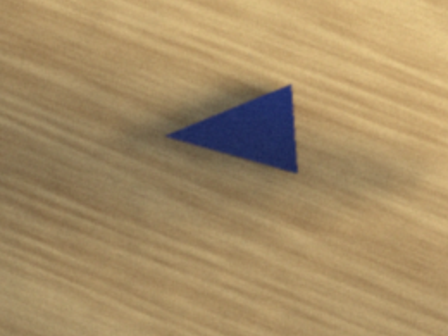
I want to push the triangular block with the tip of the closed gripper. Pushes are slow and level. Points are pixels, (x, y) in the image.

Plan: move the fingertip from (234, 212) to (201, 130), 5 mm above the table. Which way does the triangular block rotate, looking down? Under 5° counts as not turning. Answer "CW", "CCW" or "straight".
CW
